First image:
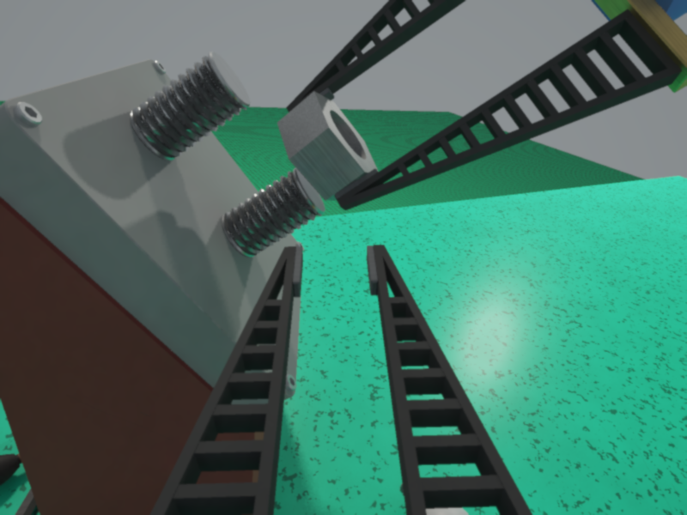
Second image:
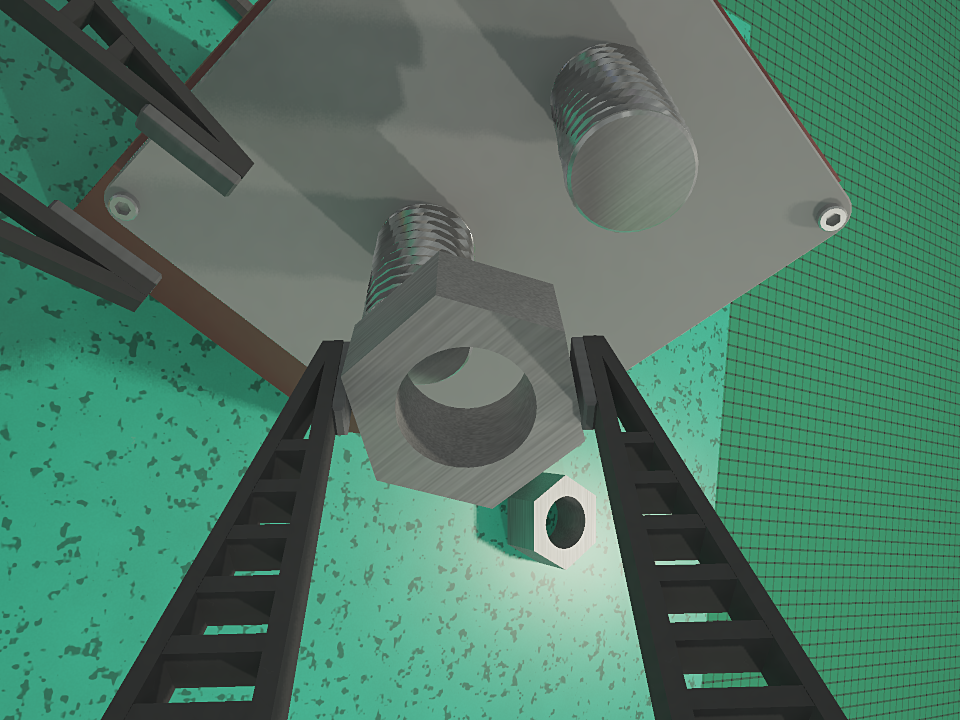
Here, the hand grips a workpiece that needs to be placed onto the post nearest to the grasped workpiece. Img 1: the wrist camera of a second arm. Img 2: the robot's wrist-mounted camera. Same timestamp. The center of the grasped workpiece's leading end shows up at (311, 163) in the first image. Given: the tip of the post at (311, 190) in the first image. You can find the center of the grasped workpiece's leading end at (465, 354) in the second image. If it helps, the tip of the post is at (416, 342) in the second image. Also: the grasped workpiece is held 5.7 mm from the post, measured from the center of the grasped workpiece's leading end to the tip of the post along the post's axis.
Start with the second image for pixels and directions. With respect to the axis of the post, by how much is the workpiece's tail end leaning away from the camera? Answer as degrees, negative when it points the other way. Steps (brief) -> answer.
Leading end at (465, 354)
20 mm back along its center line: (466, 408)
If it were straight, that would be at (464, 422)
The difference has a component of 13.0 px towards the camera
At about 4.34 px/mm, that's 13.0 / 4.34 = 3.0 mm
Its tail end leans asin(3.0 / 20) = 9° that way, so its leading end points away from the camera
Answer: -9
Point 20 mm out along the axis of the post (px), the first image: (350, 165)
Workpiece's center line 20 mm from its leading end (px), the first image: (347, 135)
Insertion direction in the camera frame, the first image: [-0.85, 0.49, 0.22]
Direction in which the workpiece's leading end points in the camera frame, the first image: [-0.78, 0.51, 0.36]
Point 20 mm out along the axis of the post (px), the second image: (410, 406)
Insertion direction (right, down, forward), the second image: [0.00, -0.60, 0.80]
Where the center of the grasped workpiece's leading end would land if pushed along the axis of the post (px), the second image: (466, 337)
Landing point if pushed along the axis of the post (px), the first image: (300, 170)

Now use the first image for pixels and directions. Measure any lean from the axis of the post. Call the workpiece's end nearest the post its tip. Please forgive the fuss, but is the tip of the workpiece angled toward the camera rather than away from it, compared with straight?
No

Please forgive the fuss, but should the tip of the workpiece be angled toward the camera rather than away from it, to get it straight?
Yes
